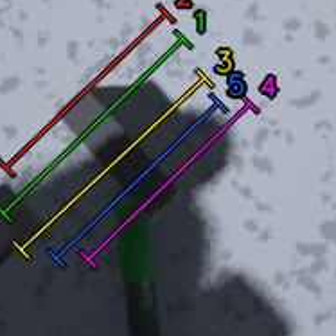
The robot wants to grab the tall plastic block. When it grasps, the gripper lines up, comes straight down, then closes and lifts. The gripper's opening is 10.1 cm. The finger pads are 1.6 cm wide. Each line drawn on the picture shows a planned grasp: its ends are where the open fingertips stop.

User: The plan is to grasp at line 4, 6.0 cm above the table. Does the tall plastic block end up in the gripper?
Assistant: Yes
